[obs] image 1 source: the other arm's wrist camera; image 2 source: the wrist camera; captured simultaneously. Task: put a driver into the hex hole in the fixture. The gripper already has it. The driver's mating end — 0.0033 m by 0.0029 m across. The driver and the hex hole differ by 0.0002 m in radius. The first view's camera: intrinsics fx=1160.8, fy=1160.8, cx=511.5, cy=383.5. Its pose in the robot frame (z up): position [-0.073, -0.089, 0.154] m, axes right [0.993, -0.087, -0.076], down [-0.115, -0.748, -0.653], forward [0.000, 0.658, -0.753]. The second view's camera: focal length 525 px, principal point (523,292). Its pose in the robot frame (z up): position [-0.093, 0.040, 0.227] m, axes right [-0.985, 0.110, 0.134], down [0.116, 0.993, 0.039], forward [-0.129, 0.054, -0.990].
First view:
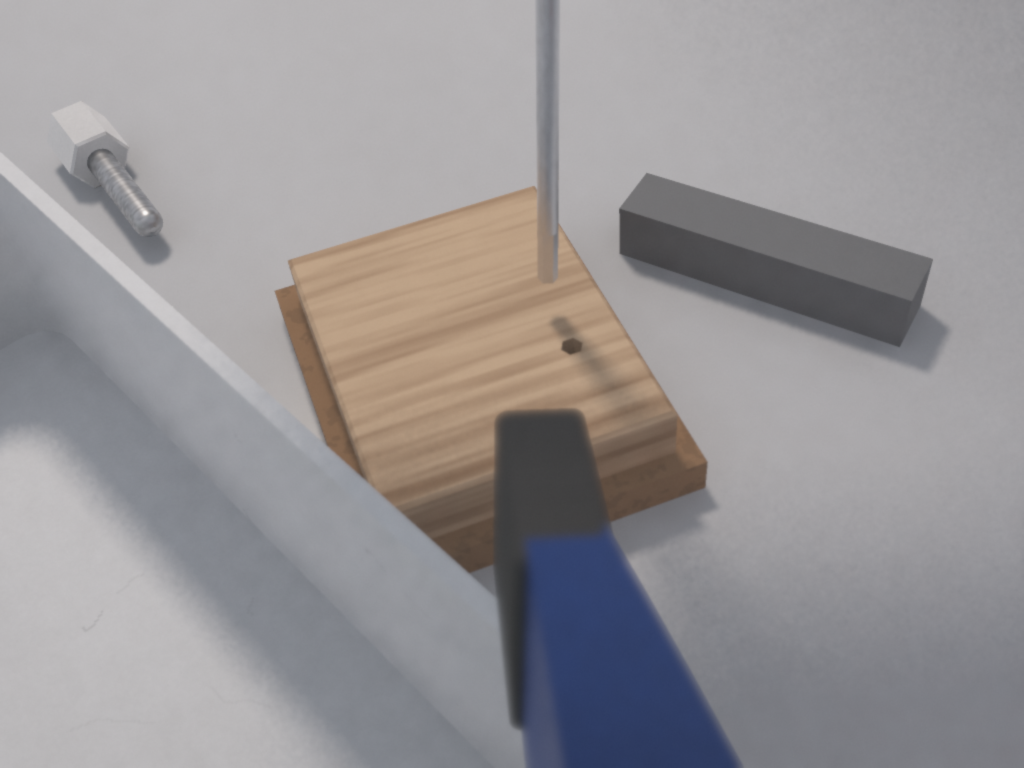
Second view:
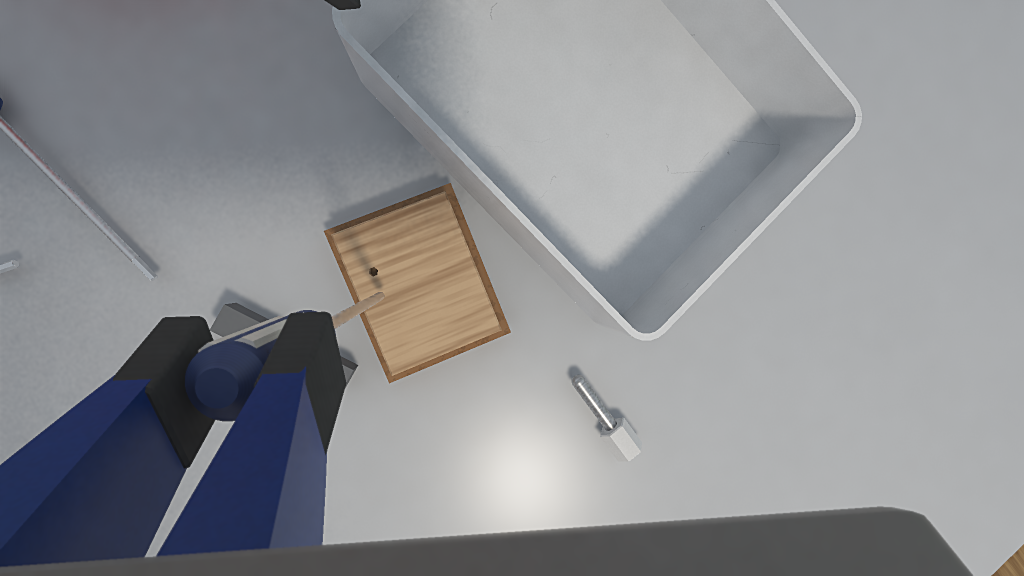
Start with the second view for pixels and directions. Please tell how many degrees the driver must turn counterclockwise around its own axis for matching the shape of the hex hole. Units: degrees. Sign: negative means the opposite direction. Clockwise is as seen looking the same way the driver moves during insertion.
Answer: +20
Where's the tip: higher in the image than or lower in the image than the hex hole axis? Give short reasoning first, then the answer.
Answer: Tip at (380,295), hex hole at (373,271)
Gap along the axis ≈ 6.5 mm
Pushed straight in, it lands at (383,295)
Its miss has a component of 23.2 px toward the bottom of the picture
Scale that way ≈ 2.57 px/mm
Offset = 23.2 / 2.57 = 9.0 mm
=> Lower
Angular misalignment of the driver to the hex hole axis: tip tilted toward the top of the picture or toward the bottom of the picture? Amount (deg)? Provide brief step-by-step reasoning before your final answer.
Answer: Tip at (380,295)
50 mm back along its center line: (347,314)
If it were straight, that would be at (357,303)
The difference has a component of 10.6 px toward the bottom of the picture
At about 3.51 px/mm, that's 10.6 / 3.51 = 3.0 mm
Its back end leans asin(3.0 / 50) = 3° that way, so its tip points toward the top of the picture
=> 3 degrees up
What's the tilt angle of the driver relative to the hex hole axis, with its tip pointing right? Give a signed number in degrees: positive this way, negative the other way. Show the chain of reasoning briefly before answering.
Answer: Tip at (380,295)
50 mm back along its center line: (347,314)
If it were straight, that would be at (357,303)
The difference has a component of 9.4 px left
At about 3.64 px/mm, that's 9.4 / 3.64 = 2.6 mm
Its back end leans asin(2.6 / 50) = 3° that way, so its tip points right
=> +3
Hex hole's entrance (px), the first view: (571,346)
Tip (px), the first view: (547,278)
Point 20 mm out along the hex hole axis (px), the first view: (566,254)
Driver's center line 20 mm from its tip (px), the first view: (547,176)
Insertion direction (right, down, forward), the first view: [0.08, 0.65, 0.75]
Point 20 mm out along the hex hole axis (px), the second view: (365,271)
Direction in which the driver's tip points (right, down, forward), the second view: [-0.08, -0.10, 0.99]
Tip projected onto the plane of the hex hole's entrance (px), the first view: (549,306)
